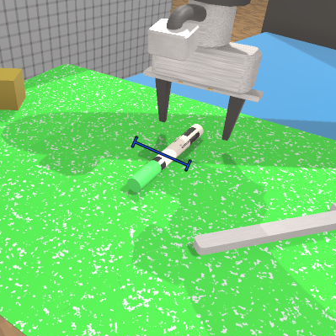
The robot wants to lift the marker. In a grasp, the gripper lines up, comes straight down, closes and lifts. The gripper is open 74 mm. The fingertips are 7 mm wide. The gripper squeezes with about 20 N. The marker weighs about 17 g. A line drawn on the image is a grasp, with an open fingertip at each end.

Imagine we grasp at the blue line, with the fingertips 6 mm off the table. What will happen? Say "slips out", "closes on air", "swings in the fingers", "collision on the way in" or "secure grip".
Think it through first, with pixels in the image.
Open fingertips: (134, 141) and (188, 165)
Way in: clear.
The fingers overlap it by 11 mm from their tips.
Width at the pads: 15 mm
Once gripped, the pads press on it head-on.
Weight: about 17 g
Center of mass: (168, 154), 0 mm horizontally from the middle of where it's gripped
The pads can hold that.
Answer: secure grip
